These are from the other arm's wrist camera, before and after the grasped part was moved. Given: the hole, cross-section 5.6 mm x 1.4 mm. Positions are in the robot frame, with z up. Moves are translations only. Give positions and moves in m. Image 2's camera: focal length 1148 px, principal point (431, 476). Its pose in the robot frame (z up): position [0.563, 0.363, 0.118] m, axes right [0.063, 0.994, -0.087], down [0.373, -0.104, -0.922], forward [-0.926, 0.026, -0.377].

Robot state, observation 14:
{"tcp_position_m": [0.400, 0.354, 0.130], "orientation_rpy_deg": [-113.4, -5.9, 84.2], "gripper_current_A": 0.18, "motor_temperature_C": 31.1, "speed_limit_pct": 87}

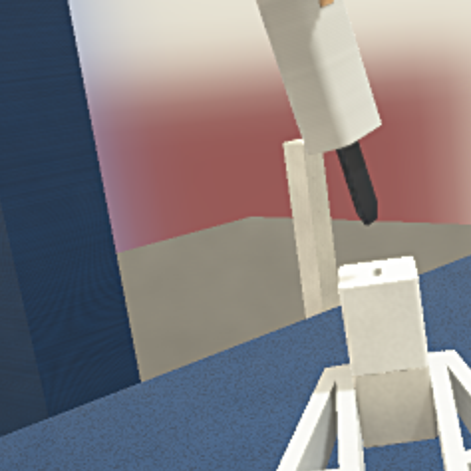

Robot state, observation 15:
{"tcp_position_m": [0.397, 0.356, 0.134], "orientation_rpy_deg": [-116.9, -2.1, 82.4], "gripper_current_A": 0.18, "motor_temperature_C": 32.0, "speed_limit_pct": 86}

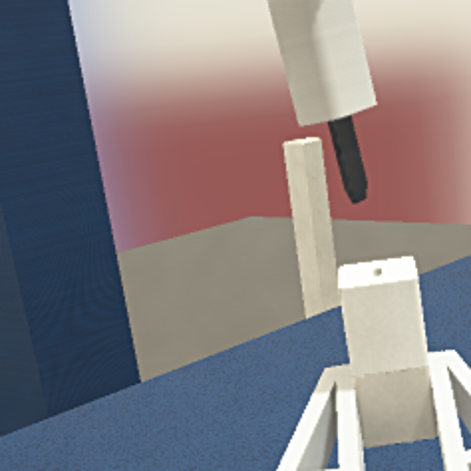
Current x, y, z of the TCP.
[0.397, 0.356, 0.134]

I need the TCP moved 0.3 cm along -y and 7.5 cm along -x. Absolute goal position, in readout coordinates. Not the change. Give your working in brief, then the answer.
Now at [0.397, 0.356, 0.134]
Move by [-0.075, -0.003, 0.000]
x: 0.397 - 0.075 = 0.322
y: 0.356 - 0.003 = 0.353
z: 0.134 + 0.000 = 0.134
Answer: [0.322, 0.353, 0.134]

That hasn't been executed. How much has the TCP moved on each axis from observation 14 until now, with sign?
[-0.003, 0.002, 0.004]
